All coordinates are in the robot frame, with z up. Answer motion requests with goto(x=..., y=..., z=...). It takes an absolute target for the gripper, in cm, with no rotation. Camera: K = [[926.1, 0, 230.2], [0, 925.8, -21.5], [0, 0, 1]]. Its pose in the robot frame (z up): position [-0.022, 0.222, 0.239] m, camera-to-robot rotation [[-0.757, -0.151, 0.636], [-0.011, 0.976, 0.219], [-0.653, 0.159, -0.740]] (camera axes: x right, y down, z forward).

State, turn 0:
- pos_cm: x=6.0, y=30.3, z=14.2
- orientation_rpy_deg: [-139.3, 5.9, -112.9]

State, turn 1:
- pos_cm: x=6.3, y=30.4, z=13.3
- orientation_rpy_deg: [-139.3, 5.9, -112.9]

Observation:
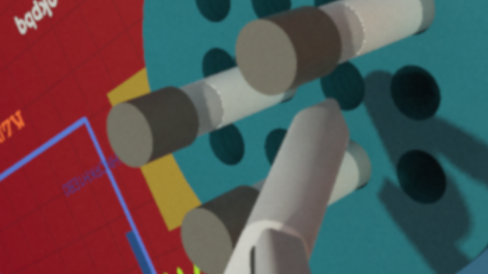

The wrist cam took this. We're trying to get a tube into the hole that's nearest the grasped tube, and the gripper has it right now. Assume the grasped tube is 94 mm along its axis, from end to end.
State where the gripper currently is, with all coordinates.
x=6.3, y=30.4, z=13.3
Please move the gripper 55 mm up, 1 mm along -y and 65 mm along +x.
goto(x=12.8, y=30.3, z=18.8)
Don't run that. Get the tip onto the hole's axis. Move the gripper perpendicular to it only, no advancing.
goto(x=5.8, y=30.7, z=13.3)
